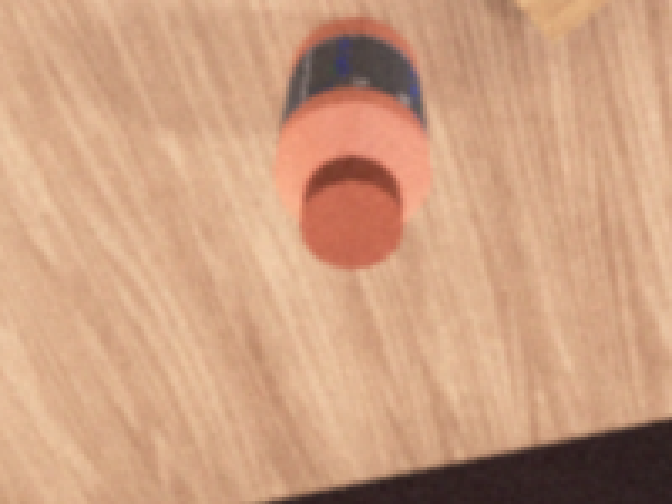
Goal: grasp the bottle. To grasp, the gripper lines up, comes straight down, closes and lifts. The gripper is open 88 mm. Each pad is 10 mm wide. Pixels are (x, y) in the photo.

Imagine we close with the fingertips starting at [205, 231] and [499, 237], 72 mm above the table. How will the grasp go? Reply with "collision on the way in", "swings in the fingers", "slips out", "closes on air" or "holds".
slips out
